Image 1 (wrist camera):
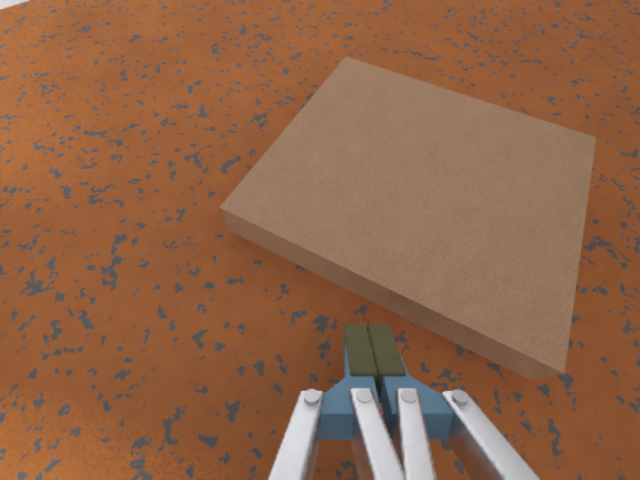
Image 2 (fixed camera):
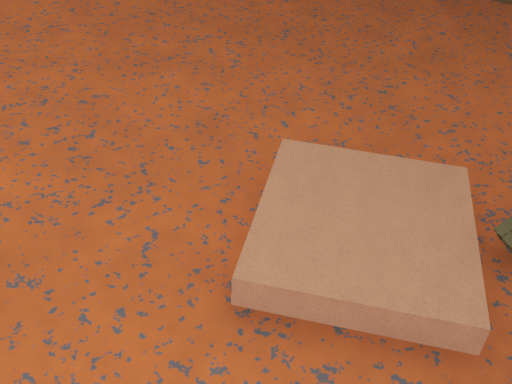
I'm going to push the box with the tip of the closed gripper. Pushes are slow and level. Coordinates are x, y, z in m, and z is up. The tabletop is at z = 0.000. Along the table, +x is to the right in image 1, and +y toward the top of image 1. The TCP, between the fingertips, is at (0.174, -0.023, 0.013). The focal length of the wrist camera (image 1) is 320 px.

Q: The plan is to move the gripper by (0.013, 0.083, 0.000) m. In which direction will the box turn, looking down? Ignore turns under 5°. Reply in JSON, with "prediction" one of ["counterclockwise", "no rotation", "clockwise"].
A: {"prediction": "clockwise"}
